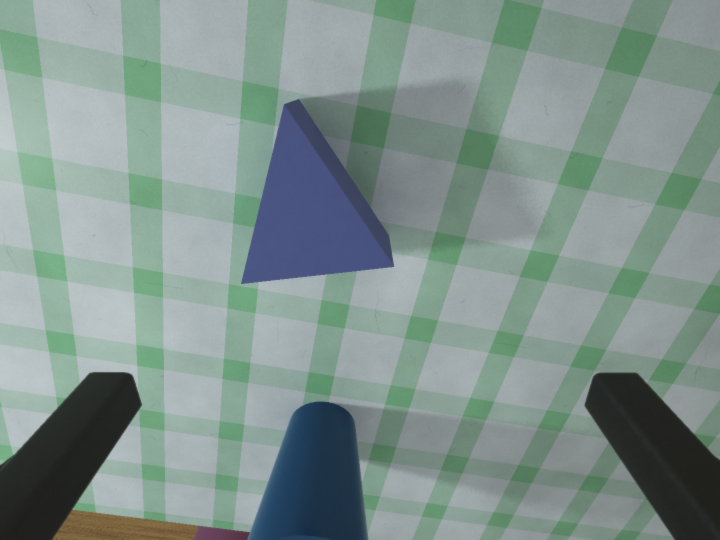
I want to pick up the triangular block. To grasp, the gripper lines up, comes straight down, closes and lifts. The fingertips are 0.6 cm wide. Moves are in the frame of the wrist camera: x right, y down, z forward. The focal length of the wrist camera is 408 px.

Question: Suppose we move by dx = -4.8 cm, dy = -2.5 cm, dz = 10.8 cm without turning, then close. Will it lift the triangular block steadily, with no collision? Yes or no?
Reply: No
